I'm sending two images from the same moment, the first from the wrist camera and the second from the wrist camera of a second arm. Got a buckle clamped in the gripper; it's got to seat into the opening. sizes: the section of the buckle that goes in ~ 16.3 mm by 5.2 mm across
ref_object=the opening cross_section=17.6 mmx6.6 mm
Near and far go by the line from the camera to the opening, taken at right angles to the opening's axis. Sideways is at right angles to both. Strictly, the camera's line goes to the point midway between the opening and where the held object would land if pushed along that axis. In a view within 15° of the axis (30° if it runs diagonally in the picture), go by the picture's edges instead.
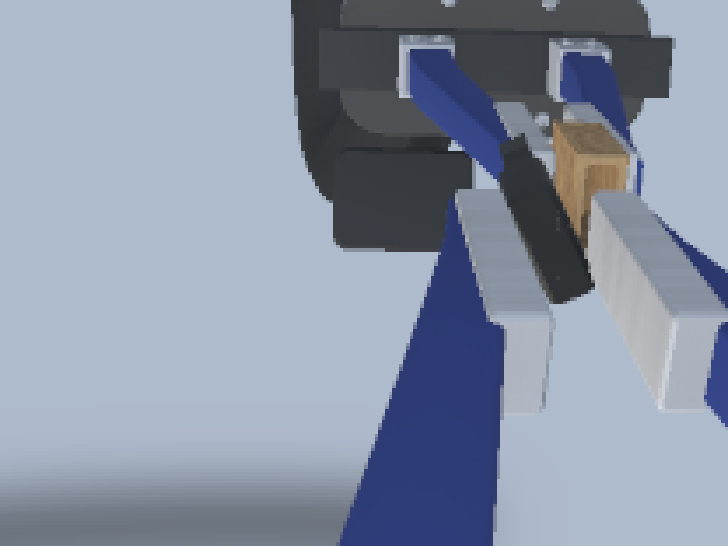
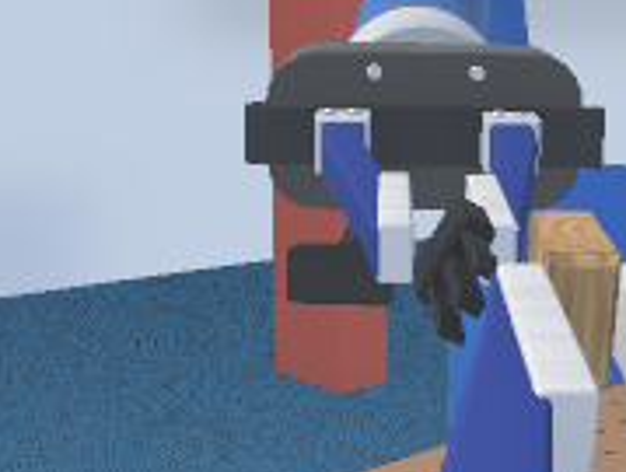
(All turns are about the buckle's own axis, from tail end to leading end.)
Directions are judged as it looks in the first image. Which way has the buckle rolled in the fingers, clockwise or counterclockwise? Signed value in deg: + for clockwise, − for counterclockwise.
-28

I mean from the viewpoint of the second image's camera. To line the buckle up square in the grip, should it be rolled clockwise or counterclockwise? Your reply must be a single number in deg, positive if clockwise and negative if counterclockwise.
-28
